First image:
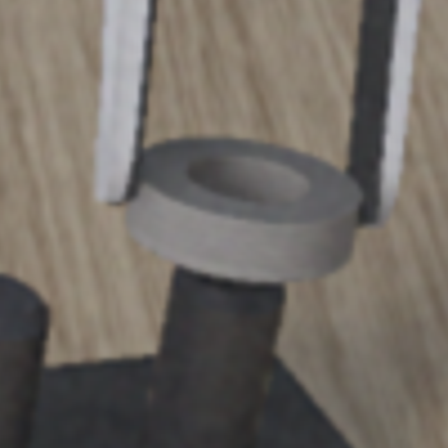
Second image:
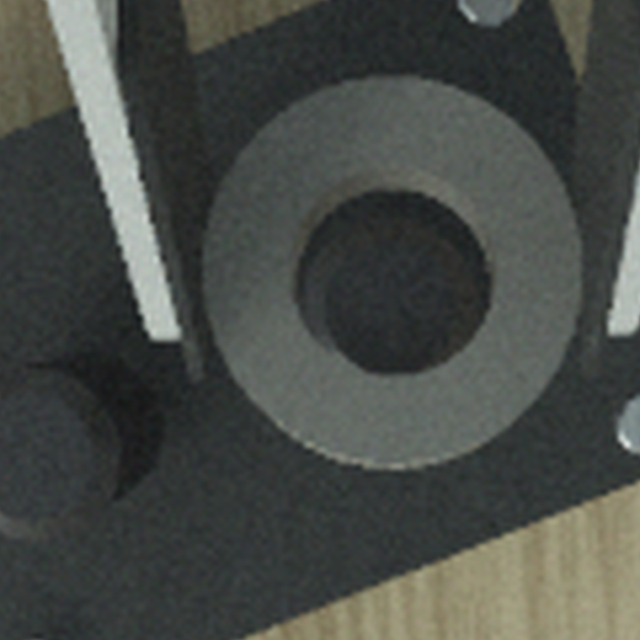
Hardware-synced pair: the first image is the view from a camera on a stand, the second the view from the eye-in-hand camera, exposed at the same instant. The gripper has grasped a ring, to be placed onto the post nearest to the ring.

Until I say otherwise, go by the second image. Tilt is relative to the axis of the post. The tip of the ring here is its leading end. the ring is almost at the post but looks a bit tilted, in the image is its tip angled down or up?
its tip is angled down.
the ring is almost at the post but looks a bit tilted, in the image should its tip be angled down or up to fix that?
its tip should be angled up.
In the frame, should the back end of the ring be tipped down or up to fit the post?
down
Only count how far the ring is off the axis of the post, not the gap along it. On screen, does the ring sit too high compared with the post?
Yes
